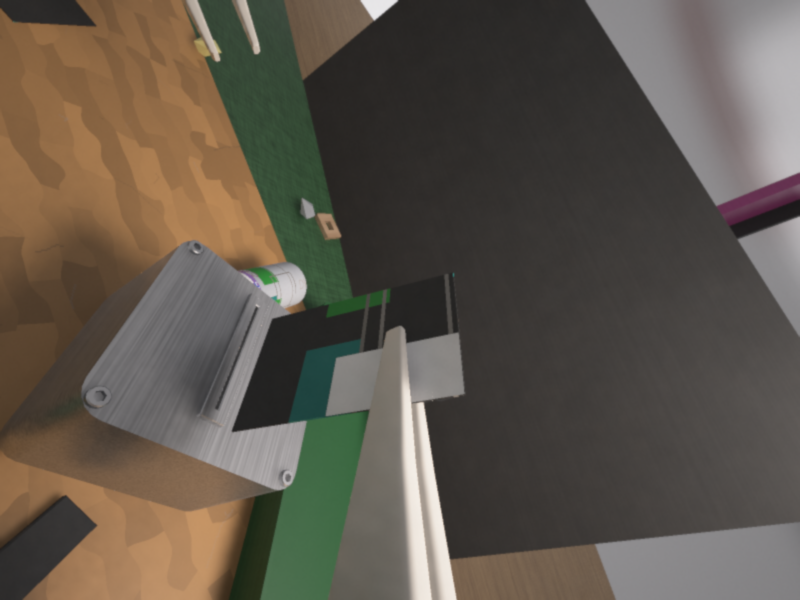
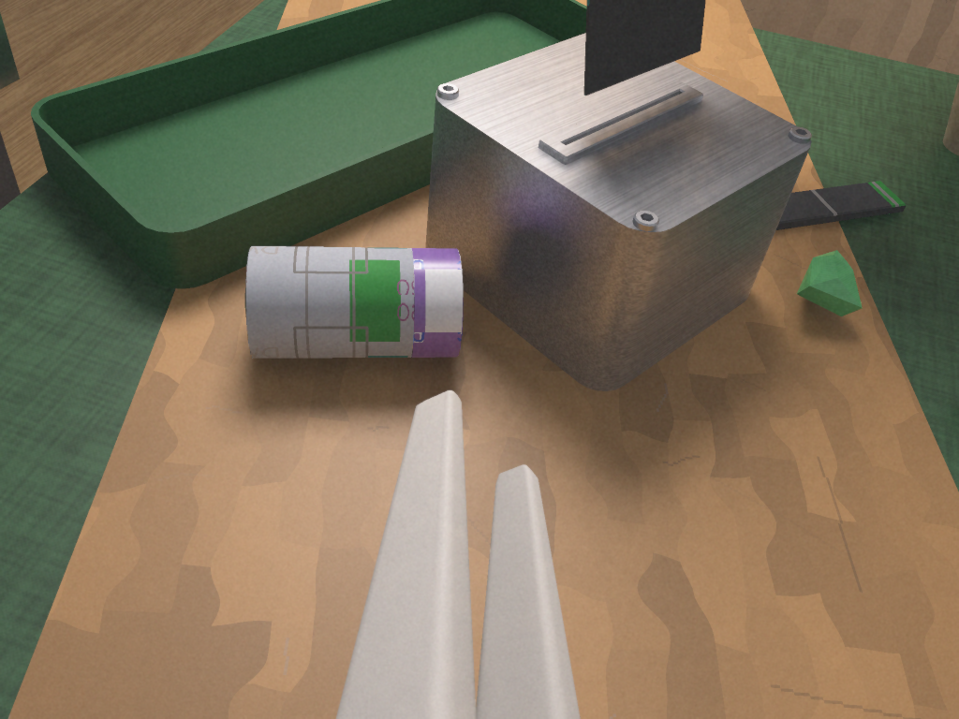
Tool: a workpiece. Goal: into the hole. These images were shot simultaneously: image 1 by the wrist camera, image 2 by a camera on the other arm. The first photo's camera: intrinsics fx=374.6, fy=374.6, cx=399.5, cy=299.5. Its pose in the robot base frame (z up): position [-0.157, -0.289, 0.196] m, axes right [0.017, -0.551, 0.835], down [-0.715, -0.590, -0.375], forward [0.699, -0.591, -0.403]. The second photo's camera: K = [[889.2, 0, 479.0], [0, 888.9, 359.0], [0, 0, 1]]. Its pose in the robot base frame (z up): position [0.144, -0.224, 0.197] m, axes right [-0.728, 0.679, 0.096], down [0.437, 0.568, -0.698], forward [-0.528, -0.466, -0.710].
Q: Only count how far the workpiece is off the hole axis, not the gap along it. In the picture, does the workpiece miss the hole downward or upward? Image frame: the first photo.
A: It misses downward in the picture.
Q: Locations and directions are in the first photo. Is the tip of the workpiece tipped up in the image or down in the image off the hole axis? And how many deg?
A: Up, 10°
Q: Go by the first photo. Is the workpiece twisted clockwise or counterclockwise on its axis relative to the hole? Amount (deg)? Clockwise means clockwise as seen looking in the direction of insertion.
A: 0°
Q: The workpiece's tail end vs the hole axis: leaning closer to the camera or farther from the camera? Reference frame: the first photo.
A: Farther
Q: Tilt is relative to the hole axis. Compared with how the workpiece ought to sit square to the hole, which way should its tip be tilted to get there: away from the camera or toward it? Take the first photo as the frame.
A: Away from the camera
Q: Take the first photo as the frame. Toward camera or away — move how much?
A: 5.7 mm away from the camera.
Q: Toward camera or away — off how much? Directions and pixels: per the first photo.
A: 5.7 mm toward the camera.
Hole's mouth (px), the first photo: (240,351)
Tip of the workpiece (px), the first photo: (254,368)
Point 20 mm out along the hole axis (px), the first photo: (272,336)
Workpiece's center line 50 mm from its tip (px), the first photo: (364,345)
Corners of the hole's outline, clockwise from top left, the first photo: (256,306), (258,308), (219,407), (216,405)
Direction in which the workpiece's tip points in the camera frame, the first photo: [-0.93, 0.23, 0.28]
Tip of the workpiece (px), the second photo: (645,72)
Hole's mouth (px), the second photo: (626,115)
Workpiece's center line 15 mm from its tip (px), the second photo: (648,20)
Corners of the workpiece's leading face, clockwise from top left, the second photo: (587,94), (695,51), (697,52), (589,94)
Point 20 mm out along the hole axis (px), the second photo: (641,52)
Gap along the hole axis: 9.4 mm
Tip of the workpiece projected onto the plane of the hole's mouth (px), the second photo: (638,100)
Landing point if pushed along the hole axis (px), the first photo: (239,375)
